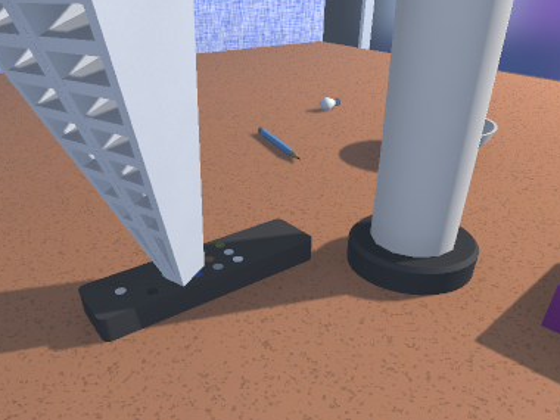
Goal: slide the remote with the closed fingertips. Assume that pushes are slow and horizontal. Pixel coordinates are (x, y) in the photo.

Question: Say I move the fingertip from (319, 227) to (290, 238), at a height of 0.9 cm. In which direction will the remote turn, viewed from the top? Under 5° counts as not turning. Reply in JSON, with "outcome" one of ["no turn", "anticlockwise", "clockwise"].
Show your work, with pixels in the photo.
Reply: In the photo, it goes mostly left.
The center of mass is at (205, 271).
The push's line passes through the center of mass.
Pushing left, through the center of mass, slides it with almost no turn.
Answer: {"outcome": "no turn"}
